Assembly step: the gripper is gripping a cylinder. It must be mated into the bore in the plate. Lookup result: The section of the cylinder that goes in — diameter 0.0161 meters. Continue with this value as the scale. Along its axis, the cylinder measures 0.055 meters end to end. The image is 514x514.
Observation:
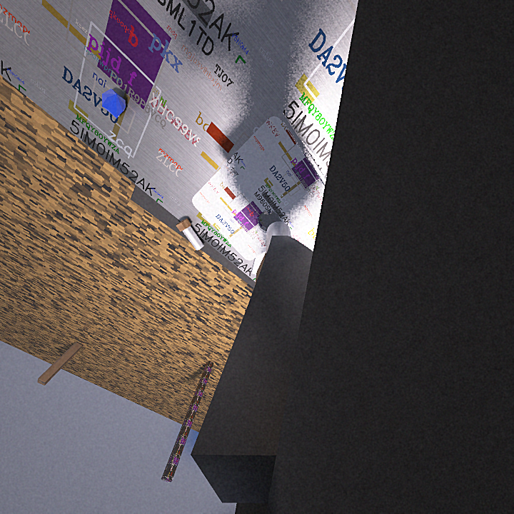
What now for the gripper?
Tilt the cylinder's rear end 6° to the left, pivoting on its tip. Move the cylinder 8.7 mm to the left and 4.4 mm away from the viewer. Then slide it straight in.
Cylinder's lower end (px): (278, 232)
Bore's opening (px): (268, 222)
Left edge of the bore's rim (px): (257, 219)
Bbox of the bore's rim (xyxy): [257, 211, 280, 232]
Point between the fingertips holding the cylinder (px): (277, 264)
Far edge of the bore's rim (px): (266, 232)
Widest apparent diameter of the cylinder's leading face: 24 px
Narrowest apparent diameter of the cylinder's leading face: 21 px
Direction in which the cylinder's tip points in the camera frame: [0.07, -0.54, 0.84]
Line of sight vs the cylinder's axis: 25°
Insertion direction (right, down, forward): [0.17, -0.54, 0.83]
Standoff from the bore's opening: 23.7 mm
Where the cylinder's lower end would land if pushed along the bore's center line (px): (280, 219)
